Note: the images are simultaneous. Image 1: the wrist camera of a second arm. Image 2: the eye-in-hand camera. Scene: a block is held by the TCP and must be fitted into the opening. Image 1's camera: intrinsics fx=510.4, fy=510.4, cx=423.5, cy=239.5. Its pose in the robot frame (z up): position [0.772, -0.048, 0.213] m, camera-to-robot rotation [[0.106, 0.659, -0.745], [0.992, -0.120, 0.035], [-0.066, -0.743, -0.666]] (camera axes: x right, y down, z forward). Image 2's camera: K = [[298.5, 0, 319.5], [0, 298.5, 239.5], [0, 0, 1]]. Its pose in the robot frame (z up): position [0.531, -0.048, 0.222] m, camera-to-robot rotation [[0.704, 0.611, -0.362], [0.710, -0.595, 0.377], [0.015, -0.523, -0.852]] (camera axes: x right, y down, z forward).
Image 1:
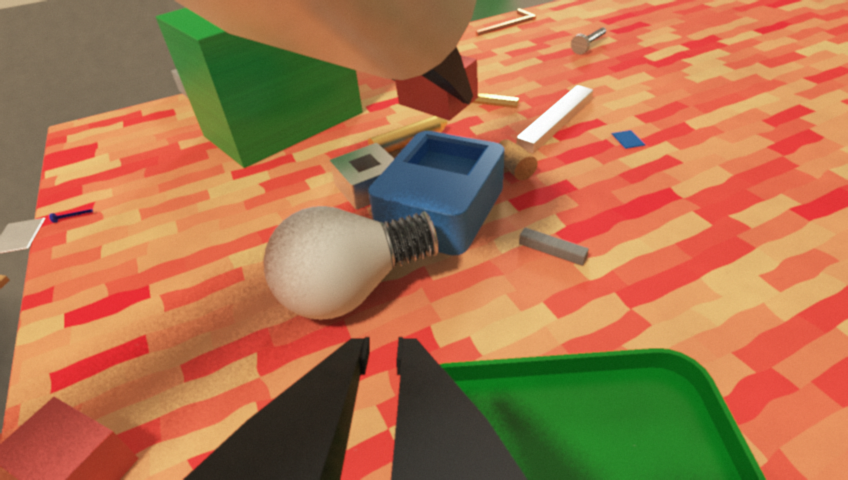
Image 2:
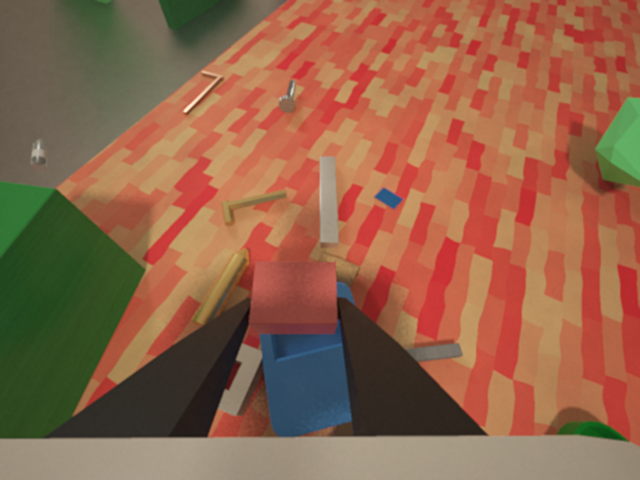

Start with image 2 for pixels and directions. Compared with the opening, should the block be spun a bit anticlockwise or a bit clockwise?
anticlockwise

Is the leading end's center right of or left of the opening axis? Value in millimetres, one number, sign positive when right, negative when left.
-3.9

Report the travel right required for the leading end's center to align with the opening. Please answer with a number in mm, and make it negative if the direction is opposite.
+3.9

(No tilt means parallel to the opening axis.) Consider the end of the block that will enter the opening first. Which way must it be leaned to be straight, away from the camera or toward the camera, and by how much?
Toward the camera, 4°

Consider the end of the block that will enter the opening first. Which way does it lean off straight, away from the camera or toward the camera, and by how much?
Away from the camera, 4°

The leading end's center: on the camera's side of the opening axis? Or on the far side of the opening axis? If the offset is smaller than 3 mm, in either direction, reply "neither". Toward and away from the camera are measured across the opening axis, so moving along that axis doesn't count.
neither

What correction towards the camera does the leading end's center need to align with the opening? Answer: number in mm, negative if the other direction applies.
-0.2
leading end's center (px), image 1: (438, 101)
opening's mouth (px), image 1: (446, 153)
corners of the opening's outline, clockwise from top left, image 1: (427, 135), (485, 146), (466, 173), (406, 160)
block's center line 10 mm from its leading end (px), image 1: (436, 86)
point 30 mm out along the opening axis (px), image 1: (444, 111)
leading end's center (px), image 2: (297, 305)
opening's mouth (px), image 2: (306, 323)
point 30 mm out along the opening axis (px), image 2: (304, 308)
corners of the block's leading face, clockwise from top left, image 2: (263, 279), (332, 279), (334, 334), (258, 334)
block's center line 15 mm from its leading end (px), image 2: (295, 297)
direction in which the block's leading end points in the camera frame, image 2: [-0.02, 0.46, 0.89]
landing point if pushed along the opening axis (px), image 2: (300, 324)
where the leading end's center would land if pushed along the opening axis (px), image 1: (440, 152)
